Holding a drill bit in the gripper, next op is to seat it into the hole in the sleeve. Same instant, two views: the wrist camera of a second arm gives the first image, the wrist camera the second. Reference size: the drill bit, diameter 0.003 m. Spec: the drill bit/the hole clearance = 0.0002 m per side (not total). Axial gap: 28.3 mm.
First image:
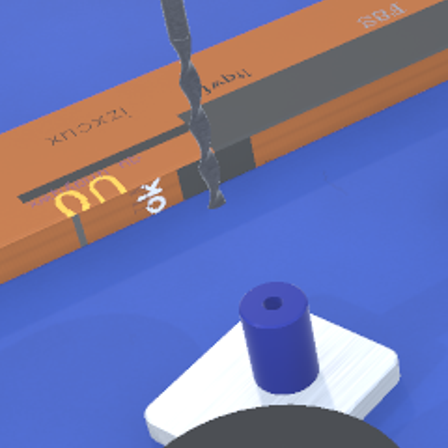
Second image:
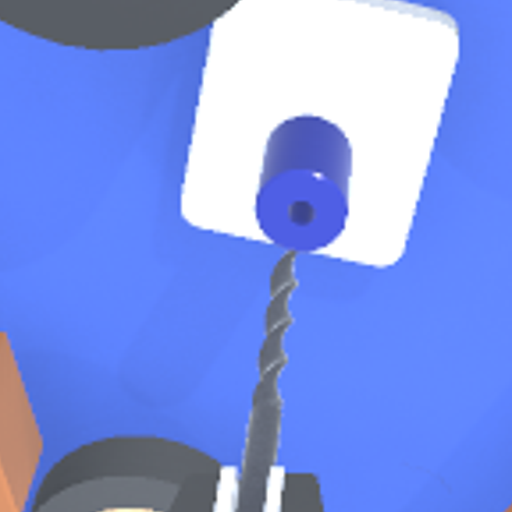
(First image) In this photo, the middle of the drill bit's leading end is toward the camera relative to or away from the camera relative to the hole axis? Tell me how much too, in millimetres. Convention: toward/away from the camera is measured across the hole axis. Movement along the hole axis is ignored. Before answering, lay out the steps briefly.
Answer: The first image: leading end at (217, 204), hole at (272, 303)
The second image: leading end at (287, 259), hole at (301, 213)
Let g be the gap along the axis, d the offset away from the first image's camera, and s the offset to the right in the first image
s ≈ -5.5 mm
In the first image it looks 16.3 mm out along the axis: 0.75 g + 0.66 d + 0.01 s = 16.3
In the second image it looks -0.8 mm across the axis (right is positive): 0.67 d - 0.75 s = -0.8
Solving: g = 28.3 mm, d = -7.4 mm
=> Toward, 7.4 mm

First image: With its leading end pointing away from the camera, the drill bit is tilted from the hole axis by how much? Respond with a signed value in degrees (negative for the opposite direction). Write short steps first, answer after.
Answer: If it were straight, the drill bit would be seen about 52° from end-on
It's seen about 52° from end-on
Its rear end leans 52 - 52 = 0°
=> 0
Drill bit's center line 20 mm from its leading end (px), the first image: (192, 95)
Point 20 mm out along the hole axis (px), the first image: (254, 211)
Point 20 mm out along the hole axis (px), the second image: (290, 293)
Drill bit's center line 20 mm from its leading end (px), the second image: (273, 358)
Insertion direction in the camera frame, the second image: [0.00, -0.60, 0.80]
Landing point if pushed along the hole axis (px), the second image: (302, 146)
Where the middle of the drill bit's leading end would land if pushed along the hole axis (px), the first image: (246, 338)
